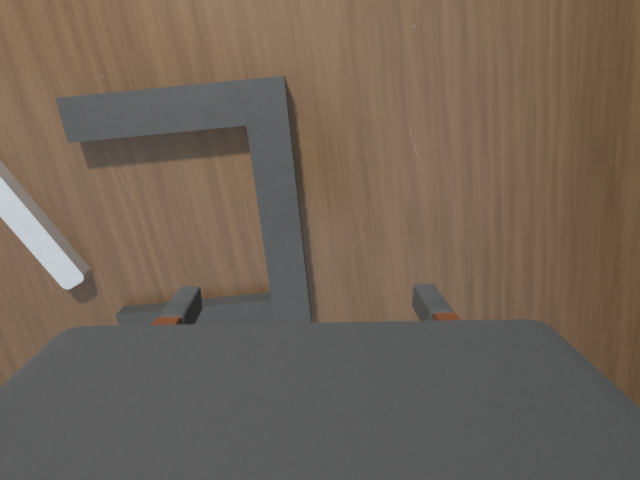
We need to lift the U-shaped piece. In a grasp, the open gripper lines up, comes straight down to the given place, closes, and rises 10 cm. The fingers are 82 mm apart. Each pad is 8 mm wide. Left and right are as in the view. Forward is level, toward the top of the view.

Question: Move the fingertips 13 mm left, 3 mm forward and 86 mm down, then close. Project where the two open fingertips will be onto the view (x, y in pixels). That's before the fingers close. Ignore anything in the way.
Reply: [213, 227] and [354, 226]

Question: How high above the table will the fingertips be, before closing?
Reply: 18 mm

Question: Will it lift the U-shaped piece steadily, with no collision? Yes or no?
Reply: No

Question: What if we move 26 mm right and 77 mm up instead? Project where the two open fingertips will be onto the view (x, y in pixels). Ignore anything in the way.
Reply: [240, 456] and [616, 447]

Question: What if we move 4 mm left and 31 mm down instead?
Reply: [208, 268] and [386, 266]
